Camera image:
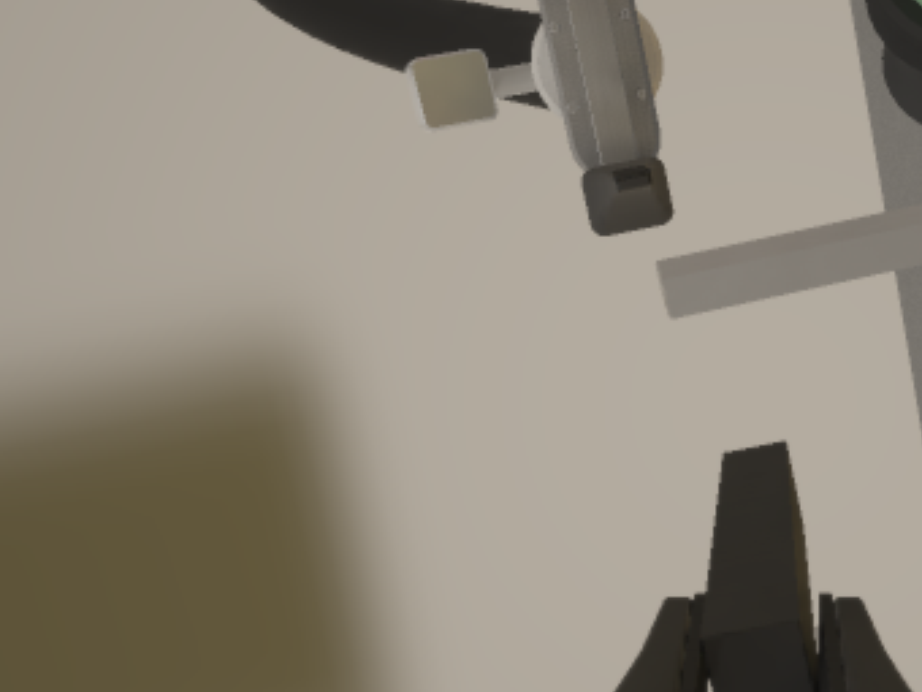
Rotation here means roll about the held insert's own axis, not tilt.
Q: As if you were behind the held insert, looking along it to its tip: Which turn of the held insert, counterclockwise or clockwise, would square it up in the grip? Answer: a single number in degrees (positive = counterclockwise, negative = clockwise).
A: -11

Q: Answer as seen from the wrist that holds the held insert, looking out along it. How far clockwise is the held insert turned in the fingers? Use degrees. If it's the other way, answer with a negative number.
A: -11
